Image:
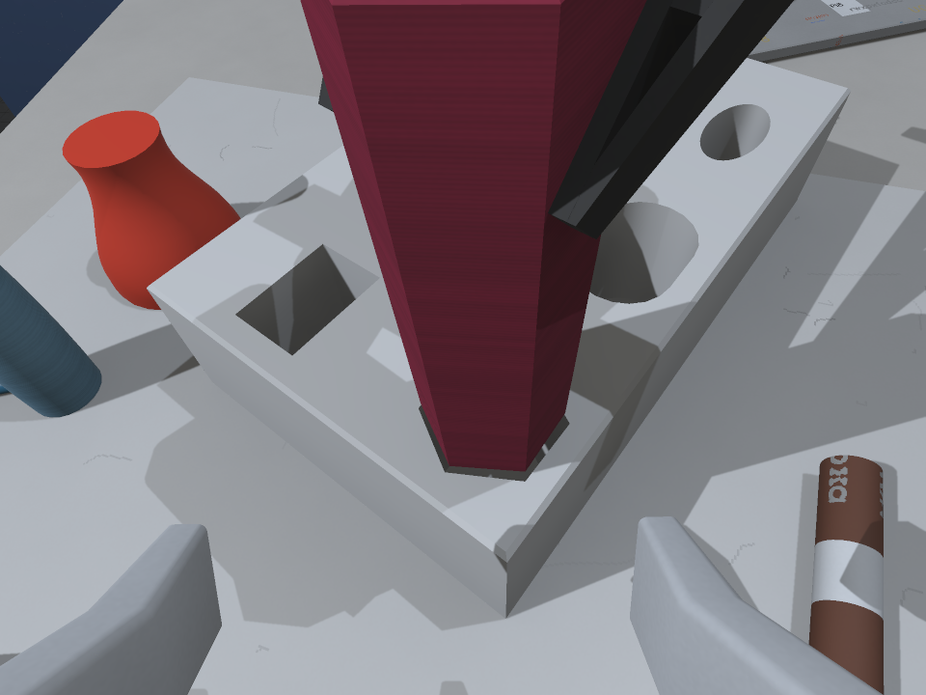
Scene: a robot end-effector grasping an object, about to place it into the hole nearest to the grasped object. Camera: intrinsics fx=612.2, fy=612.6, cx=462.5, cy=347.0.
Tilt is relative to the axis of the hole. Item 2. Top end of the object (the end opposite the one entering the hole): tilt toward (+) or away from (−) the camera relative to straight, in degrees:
6°
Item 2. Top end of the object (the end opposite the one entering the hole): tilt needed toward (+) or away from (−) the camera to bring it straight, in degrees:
-6°
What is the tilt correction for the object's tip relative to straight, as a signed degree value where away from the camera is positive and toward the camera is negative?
-6°
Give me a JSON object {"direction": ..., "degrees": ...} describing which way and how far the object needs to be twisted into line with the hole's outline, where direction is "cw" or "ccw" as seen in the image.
{"direction": "cw", "degrees": 2}
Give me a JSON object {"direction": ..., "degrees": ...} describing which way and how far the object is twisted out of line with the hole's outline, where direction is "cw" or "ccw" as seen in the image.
{"direction": "ccw", "degrees": 2}
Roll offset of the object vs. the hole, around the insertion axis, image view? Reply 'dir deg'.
ccw 2
